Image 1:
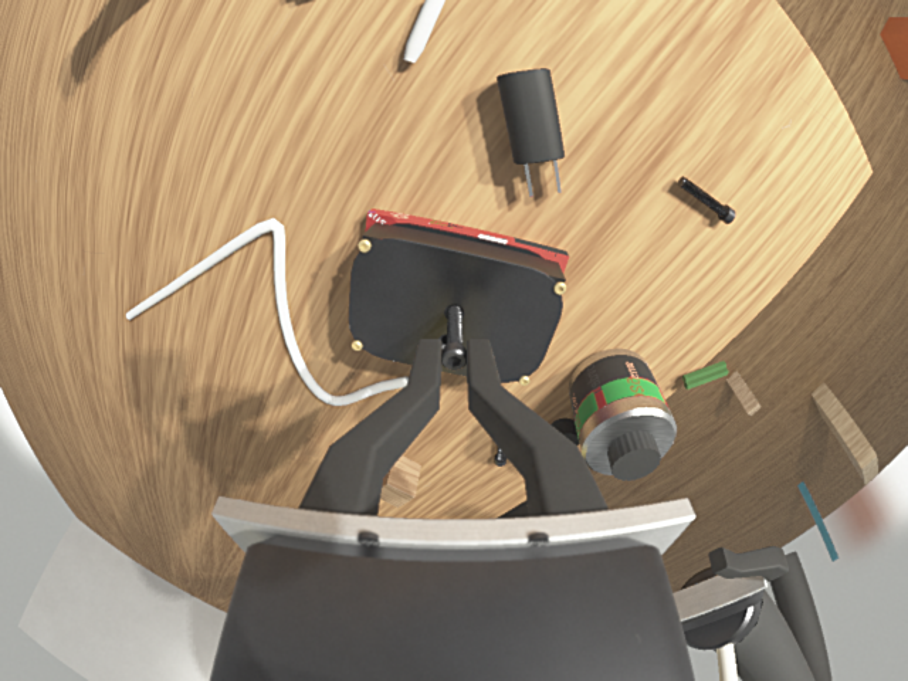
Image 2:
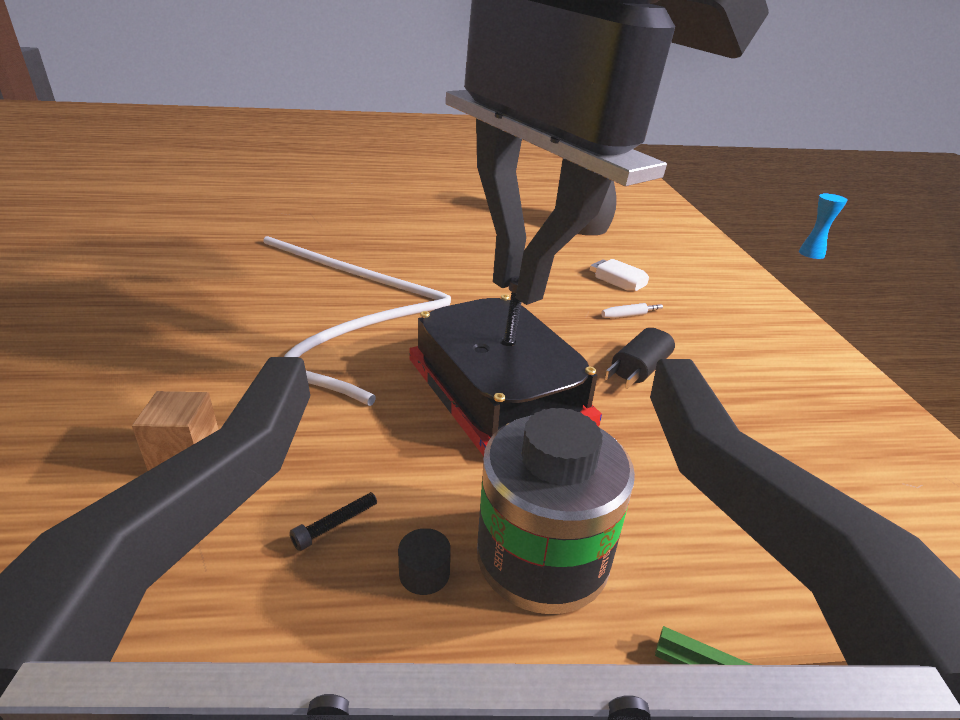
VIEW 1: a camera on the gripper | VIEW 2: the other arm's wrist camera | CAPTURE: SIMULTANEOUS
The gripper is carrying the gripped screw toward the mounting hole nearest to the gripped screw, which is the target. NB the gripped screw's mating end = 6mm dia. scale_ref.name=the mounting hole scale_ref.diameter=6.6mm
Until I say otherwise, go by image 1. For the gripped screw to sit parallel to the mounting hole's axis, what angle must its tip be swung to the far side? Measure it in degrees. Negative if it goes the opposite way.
-1

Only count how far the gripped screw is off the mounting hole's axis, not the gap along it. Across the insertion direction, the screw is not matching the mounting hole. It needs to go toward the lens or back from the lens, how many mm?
Back from the lens, 1.1 mm.

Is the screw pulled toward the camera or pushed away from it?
pulled
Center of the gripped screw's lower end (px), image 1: (454, 311)
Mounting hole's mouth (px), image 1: (454, 313)
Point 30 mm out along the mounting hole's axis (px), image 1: (447, 352)
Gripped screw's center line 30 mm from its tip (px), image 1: (454, 350)
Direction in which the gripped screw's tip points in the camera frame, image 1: [0.00, -0.55, 0.83]
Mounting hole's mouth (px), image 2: (507, 341)
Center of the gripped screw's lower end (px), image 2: (509, 340)
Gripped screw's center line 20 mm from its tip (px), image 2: (514, 308)
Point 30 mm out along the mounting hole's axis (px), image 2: (512, 290)
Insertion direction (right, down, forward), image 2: [-0.05, 0.83, 0.55]
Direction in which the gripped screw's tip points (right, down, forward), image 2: [-0.11, 0.79, 0.60]
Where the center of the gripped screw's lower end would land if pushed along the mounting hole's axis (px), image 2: (509, 340)
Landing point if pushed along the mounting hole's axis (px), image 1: (454, 311)

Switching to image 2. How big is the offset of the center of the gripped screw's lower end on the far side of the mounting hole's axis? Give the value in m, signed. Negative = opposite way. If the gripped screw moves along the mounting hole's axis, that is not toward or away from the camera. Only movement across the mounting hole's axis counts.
0.0007
